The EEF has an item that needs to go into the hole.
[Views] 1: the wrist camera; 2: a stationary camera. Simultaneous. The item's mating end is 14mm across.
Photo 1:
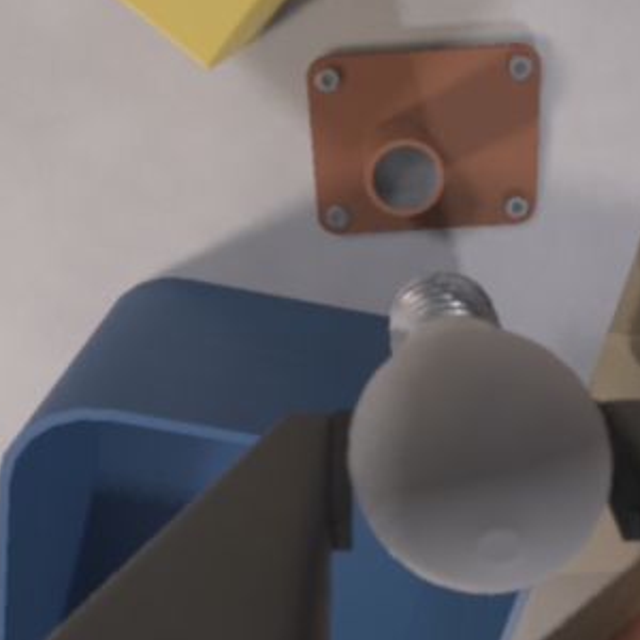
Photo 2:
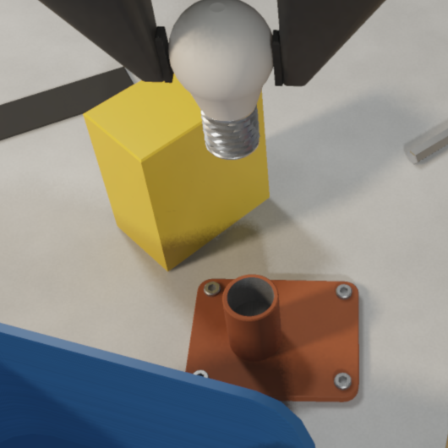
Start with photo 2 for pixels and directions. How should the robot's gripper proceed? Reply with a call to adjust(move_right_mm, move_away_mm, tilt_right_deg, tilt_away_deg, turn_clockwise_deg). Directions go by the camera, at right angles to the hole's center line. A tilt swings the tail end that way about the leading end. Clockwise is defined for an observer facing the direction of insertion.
adjust(-0.2, -0.2, 0, 0, 0)
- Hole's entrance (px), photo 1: (405,178)
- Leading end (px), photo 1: (440,316)
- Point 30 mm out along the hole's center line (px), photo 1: (416,220)
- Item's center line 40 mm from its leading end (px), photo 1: (496,536)
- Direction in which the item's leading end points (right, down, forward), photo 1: [0.02, -0.36, 0.93]
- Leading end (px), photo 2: (232,141)
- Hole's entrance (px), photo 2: (250,296)
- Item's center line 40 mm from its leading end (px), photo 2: (217,11)
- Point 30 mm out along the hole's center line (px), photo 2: (243,239)
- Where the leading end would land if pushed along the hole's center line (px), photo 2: (250,296)
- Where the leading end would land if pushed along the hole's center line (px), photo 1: (405,177)
